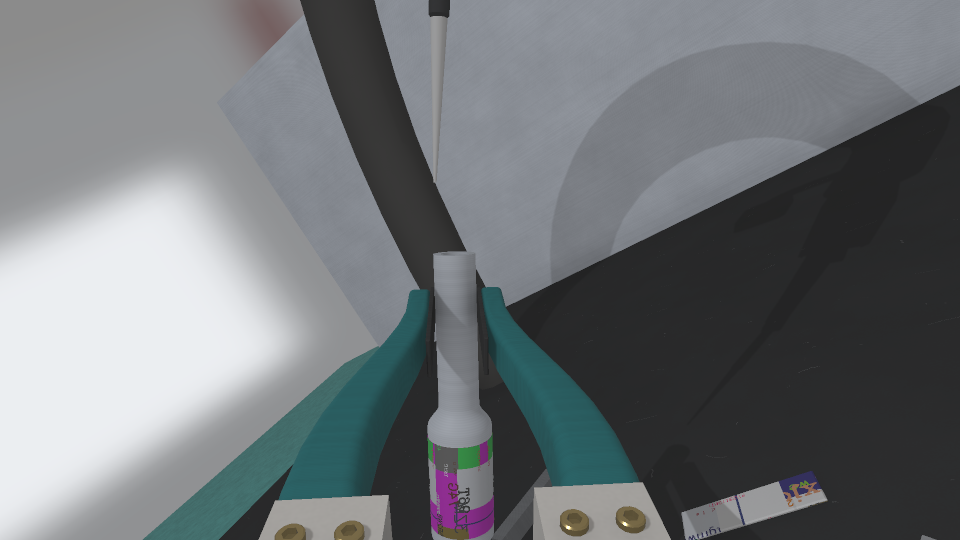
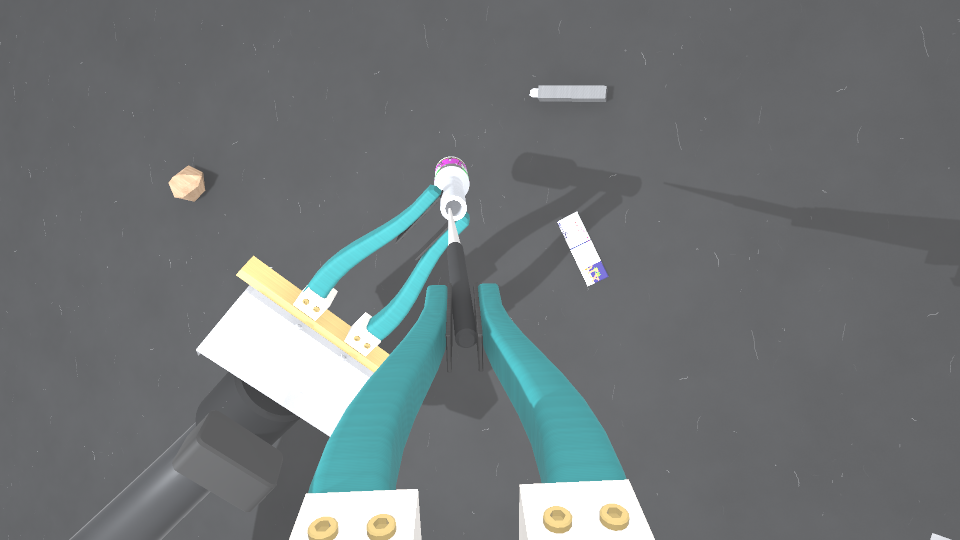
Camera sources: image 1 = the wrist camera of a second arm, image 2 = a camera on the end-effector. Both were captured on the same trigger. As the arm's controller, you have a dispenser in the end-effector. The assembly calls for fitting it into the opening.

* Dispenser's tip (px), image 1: [434, 182]
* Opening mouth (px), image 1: [454, 253]
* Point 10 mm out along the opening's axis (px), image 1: [453, 223]
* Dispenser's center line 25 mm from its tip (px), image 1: [436, 103]
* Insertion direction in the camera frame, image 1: [0.02, 0.99, 0.13]
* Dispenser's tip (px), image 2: [449, 208]
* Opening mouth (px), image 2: [453, 208]
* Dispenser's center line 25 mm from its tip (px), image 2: [452, 226]
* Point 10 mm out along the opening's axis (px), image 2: [453, 213]
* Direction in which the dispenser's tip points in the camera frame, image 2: [-0.09, -0.42, 0.90]
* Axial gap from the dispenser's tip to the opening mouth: 23 mm
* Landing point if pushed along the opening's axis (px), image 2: [449, 197]
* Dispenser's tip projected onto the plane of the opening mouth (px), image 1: [437, 253]

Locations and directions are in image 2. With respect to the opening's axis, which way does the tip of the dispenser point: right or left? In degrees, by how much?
2° left

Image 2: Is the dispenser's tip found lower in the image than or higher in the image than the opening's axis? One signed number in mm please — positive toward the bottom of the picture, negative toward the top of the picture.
-6

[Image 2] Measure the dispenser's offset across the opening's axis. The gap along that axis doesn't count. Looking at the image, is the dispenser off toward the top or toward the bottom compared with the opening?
It's off toward the top of the image.

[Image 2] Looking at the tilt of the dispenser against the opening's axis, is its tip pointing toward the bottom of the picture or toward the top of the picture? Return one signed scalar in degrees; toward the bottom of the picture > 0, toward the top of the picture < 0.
-3
